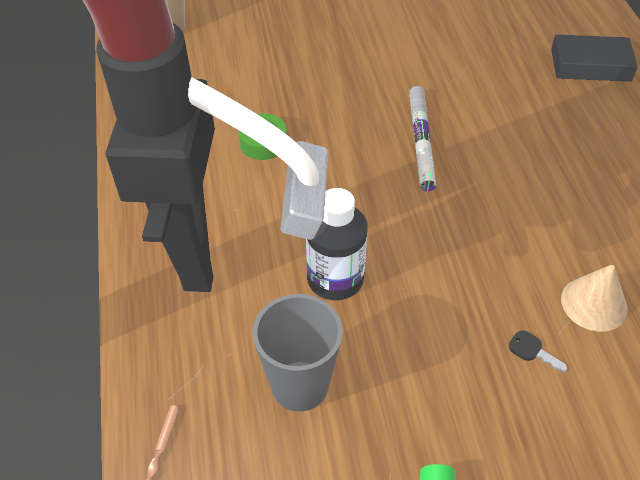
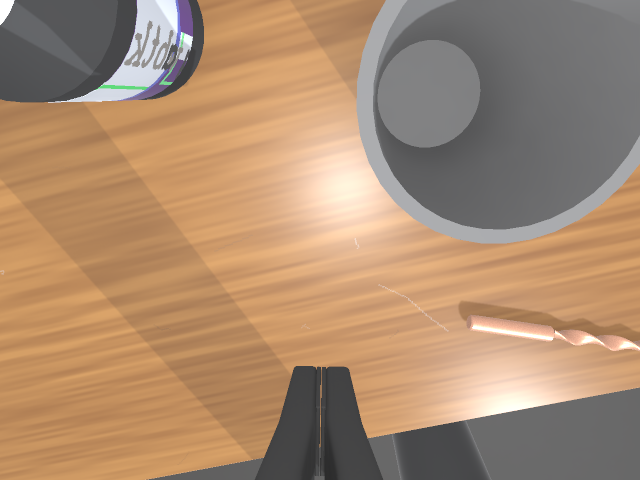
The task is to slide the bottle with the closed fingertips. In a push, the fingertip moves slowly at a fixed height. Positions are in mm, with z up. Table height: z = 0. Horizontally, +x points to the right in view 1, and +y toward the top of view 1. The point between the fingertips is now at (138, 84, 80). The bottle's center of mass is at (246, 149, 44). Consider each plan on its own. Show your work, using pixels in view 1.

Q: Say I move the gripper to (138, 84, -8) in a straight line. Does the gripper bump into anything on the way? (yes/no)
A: Path of the gripper's tip: (198, 283) to (210, 343)
Height above the table: 80 mm to -8 mm
After 80 mm, a finger hits the table at (197, 337).
Answer: yes

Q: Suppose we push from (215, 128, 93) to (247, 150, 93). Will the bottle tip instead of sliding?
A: Center of mass: (336, 246)
Path: (297, 229) to (338, 208)
The push is 93 mm up, and the edge of the base is 26 mm past the center of mass.
Tipping takes table friction over about 0.3, and most tables have more.
Answer: Yes

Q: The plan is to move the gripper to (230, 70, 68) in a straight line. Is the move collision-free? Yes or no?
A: Path of the gripper's tip: (198, 283) to (317, 306)
Height above the table: 80 mm to 68 mm
After 53 mm, a finger hits the cup at (277, 299).
Answer: No
